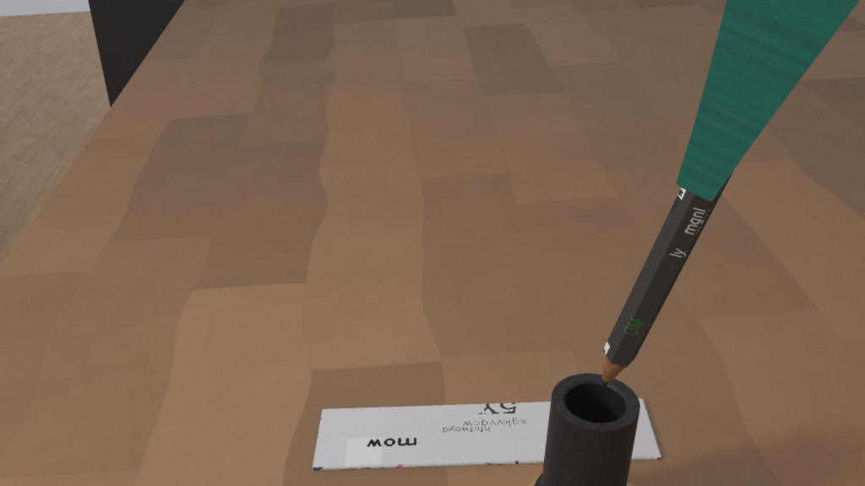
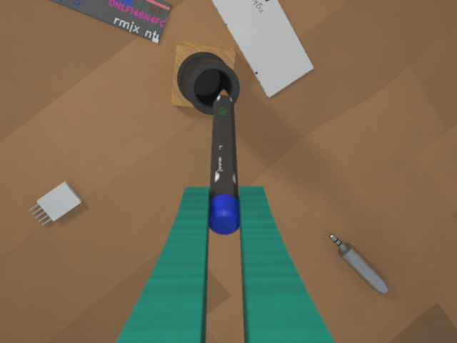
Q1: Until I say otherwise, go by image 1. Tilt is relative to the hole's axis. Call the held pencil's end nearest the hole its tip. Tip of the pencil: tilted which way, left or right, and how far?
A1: 11° to the left
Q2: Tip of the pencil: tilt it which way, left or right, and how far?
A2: 11° to the right
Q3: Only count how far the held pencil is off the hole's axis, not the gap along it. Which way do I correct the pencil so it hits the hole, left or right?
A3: left
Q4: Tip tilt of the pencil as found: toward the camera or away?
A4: As found, the tip is tilted 13° away from the camera.
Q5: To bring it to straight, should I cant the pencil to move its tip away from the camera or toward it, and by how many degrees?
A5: Tip toward the camera, 13°
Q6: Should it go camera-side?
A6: Yes.
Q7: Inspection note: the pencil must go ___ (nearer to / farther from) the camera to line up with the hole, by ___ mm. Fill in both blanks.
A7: Nearer to, 3.9 mm
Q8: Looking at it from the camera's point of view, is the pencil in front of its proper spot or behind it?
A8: behind
